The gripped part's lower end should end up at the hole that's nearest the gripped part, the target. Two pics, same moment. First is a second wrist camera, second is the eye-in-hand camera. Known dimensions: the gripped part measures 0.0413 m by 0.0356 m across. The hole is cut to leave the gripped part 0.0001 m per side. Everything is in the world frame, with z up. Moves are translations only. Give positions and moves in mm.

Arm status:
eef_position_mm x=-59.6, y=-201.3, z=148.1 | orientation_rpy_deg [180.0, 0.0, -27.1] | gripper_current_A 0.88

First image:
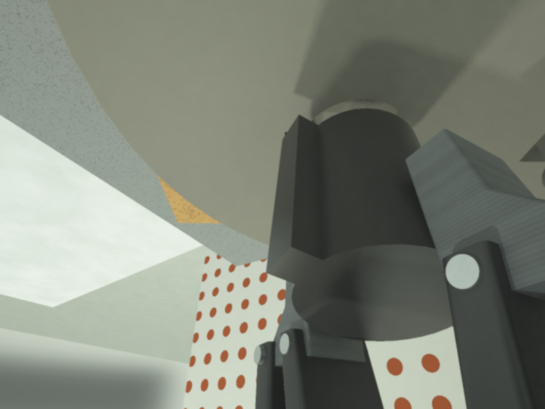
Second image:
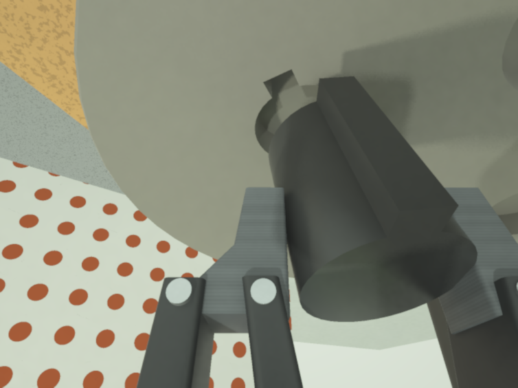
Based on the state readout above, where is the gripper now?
x=-59.6, y=-201.3, z=148.1
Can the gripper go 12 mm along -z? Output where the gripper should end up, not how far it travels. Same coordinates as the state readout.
x=-59.6, y=-201.3, z=136.1
